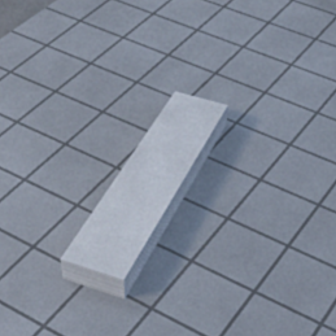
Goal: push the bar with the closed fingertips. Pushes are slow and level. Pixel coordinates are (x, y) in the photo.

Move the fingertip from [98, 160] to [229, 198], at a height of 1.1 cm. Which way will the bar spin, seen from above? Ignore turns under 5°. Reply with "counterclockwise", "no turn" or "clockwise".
clockwise
